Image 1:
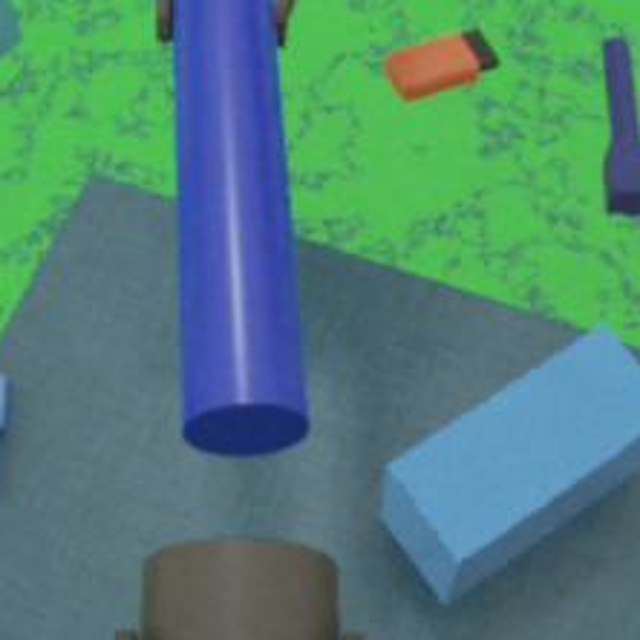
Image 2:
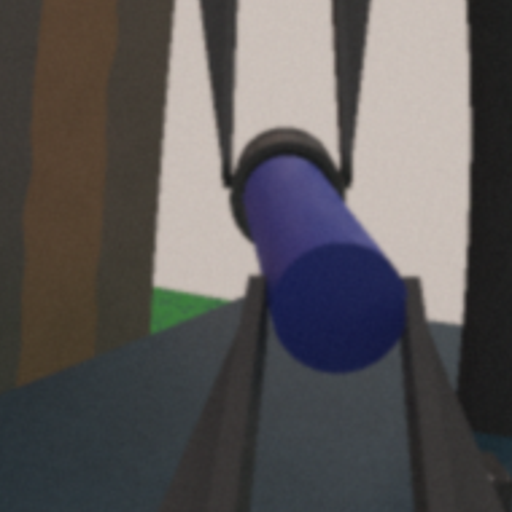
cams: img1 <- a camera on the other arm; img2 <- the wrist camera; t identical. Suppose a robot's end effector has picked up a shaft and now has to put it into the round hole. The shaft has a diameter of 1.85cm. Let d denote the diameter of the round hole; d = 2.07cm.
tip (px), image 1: (246, 431)
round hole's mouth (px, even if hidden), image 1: (240, 566)
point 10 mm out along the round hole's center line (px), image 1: (240, 500)
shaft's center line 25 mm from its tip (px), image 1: (237, 283)
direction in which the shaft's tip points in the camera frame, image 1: [0.05, 0.88, -0.47]
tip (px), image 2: (286, 198)
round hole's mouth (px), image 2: (288, 199)
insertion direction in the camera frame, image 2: [-0.09, 0.04, 1.00]
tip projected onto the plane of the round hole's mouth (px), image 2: (285, 186)
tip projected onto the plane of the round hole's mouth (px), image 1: (245, 560)
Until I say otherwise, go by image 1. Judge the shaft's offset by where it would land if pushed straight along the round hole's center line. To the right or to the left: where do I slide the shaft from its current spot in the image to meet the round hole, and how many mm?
To the left, 0.7 mm
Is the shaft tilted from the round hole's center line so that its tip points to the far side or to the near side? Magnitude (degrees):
1° to the near side
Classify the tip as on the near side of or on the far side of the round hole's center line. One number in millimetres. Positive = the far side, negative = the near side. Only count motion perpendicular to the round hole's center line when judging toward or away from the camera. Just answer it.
-2.9
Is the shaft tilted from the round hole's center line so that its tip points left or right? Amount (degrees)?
3° right
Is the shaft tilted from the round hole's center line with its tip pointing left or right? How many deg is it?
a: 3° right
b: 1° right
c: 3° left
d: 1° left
a
